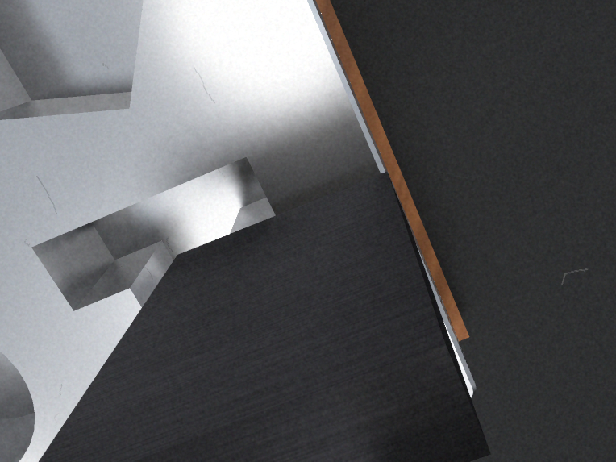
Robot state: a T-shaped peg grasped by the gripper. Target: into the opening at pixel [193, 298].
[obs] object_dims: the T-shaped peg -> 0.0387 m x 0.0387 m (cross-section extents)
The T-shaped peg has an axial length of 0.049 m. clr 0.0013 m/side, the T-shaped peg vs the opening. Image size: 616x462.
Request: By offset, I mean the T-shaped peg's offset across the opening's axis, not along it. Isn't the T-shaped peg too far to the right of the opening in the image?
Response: Yes
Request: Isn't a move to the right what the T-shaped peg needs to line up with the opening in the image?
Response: No
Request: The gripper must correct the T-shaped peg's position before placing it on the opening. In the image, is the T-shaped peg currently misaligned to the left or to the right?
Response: To the right
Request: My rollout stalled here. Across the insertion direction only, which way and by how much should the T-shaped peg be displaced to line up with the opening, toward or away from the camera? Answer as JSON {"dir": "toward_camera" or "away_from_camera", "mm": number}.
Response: {"dir": "away_from_camera", "mm": 5.8}
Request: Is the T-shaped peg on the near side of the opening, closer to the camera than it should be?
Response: Yes
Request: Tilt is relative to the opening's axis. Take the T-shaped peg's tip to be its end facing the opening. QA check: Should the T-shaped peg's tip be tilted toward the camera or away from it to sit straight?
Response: The tip should be tilted 2° toward the camera.
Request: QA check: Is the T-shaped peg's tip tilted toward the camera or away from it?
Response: The tip is tilted 2° away from the camera.
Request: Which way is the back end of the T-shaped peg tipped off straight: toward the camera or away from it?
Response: The back end is tipped toward the camera.
